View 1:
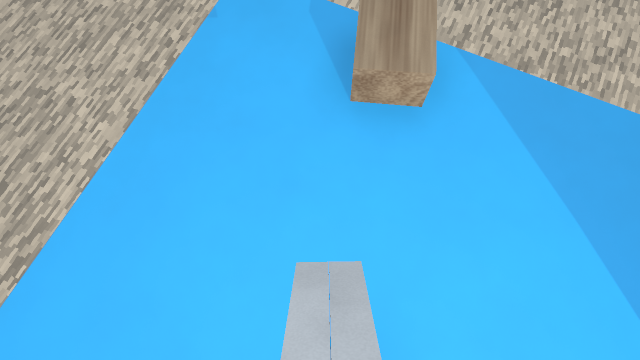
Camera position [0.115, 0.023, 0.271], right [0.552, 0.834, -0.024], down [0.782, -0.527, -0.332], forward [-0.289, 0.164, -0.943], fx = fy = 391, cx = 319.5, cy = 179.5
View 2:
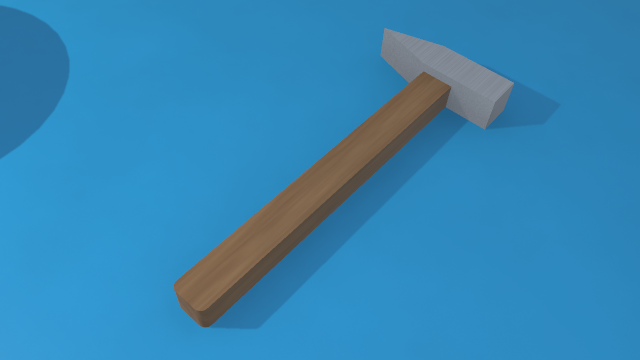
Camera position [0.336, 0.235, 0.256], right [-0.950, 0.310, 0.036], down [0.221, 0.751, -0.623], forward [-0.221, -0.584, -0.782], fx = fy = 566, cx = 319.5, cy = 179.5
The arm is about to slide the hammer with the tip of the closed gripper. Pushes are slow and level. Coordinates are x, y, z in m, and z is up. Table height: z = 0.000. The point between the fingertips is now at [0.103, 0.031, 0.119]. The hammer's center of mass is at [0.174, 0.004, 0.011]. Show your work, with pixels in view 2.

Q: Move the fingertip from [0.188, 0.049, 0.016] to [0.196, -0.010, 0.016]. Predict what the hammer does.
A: Center of mass: [436, 90]
Path: [448, 141] to [396, 77]
Looking along the push, its line passes 0.020 m left of the center of mass.
Pushing on the left turns it clockwise.
Answer: It slides, and turns clockwise by about 50° (seen from above).
